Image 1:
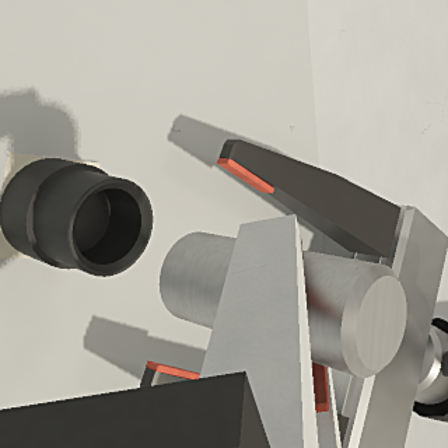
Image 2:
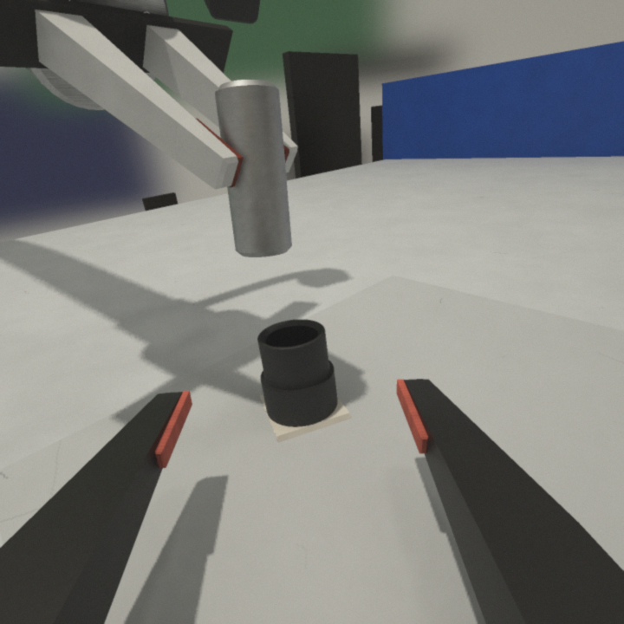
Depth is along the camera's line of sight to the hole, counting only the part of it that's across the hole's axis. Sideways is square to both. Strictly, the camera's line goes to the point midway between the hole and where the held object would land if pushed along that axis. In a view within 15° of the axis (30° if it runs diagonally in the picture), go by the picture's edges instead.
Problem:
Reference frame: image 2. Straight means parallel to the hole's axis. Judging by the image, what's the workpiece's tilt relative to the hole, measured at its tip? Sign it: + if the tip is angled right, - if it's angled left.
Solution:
-3.3°
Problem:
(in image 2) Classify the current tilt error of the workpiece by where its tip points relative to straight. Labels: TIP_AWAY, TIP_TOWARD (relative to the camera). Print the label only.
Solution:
TIP_TOWARD
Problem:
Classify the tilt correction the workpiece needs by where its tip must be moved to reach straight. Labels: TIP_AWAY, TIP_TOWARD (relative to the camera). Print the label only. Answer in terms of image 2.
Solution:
TIP_AWAY
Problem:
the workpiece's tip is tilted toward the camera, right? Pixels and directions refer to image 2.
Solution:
yes
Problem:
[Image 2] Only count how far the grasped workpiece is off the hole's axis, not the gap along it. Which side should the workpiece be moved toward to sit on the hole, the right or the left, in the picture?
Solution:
right
